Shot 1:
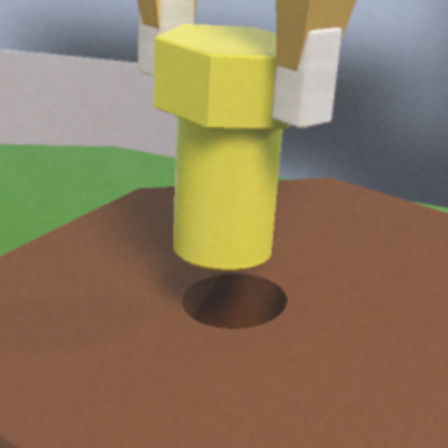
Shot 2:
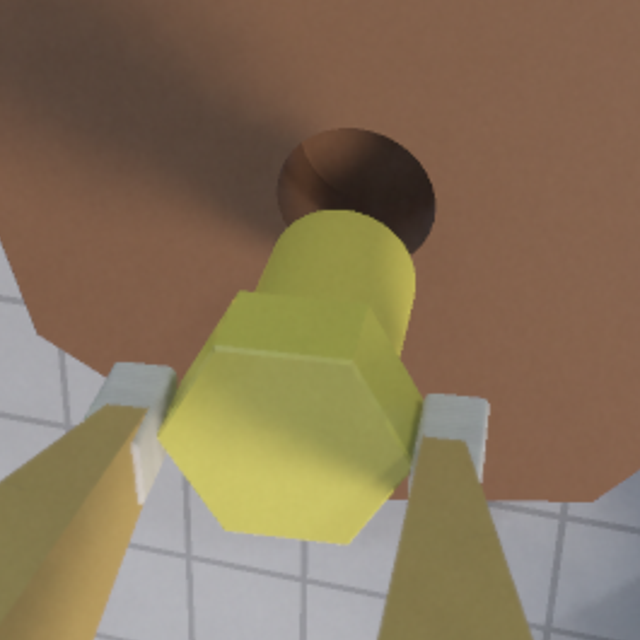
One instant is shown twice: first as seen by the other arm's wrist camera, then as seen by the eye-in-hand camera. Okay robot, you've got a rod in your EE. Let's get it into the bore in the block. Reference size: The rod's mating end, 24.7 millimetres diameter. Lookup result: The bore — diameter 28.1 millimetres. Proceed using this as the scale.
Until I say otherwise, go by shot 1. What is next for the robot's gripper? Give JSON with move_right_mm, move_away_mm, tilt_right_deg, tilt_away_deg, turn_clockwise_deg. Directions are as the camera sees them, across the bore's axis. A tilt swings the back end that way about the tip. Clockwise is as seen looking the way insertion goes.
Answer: {"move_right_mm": 2.9, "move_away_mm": 3.1, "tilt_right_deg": -5, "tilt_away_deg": -5, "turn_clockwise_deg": 0}
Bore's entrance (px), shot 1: [234, 299]
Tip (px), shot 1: [222, 253]
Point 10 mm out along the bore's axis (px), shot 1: [233, 267]
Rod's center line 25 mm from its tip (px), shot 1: [228, 156]
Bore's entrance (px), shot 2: [356, 202]
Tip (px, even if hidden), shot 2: [343, 274]
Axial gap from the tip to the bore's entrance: 16 mm
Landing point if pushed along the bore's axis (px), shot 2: [357, 223]
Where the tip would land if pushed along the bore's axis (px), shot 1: [224, 306]

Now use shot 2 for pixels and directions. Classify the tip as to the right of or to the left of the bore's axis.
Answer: Right

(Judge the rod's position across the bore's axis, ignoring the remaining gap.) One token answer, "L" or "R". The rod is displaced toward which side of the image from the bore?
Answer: R

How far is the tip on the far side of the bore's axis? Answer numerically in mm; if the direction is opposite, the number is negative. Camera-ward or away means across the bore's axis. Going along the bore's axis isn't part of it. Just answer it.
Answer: 4

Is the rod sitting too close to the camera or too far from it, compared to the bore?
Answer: Too far
